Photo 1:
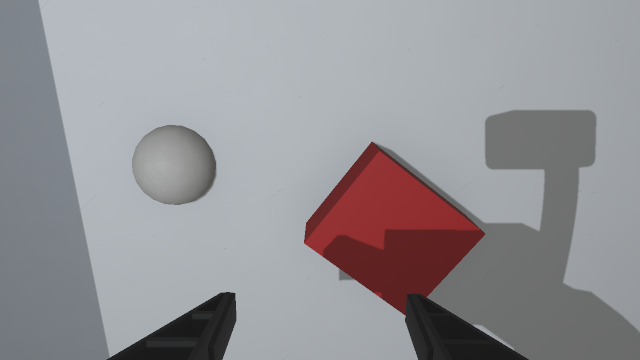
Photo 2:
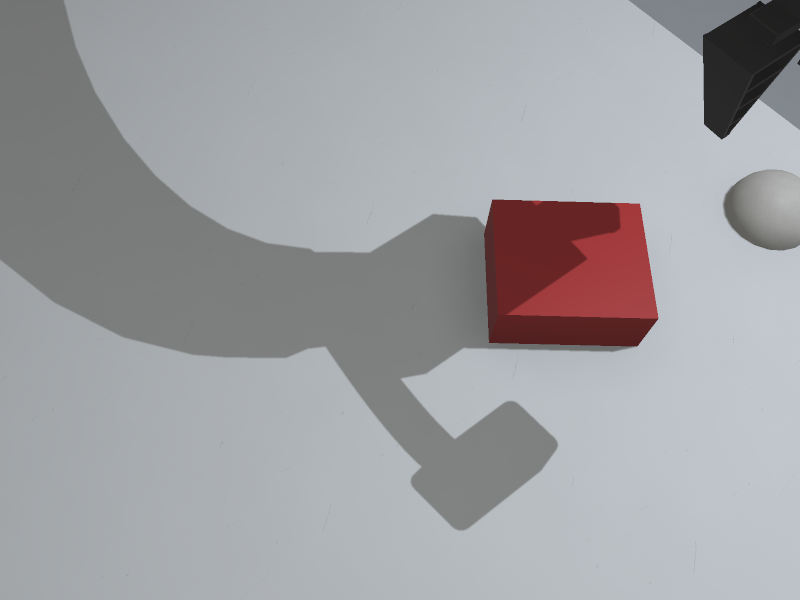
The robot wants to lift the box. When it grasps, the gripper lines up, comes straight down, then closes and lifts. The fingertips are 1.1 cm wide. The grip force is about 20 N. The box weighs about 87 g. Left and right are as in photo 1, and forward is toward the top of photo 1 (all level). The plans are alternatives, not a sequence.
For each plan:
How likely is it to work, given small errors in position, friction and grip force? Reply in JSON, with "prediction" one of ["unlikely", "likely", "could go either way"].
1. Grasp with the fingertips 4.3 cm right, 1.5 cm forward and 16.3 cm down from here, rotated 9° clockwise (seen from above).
{"prediction": "unlikely"}
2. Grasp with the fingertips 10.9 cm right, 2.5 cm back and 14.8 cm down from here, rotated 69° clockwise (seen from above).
{"prediction": "unlikely"}
